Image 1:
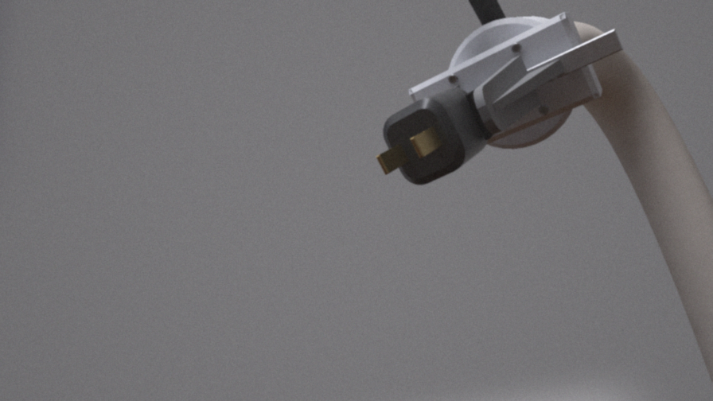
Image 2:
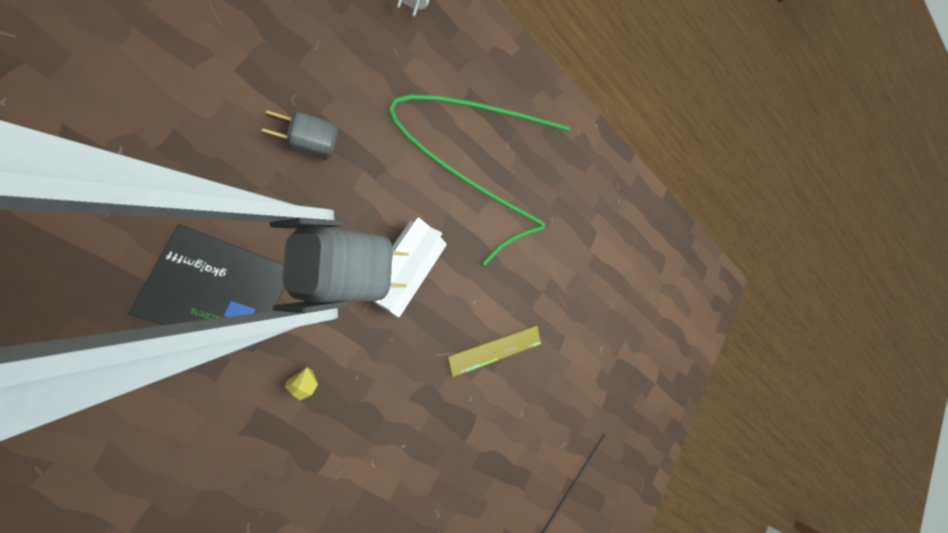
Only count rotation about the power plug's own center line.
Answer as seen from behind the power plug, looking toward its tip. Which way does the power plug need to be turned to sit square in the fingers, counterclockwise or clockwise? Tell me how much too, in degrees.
3° counterclockwise
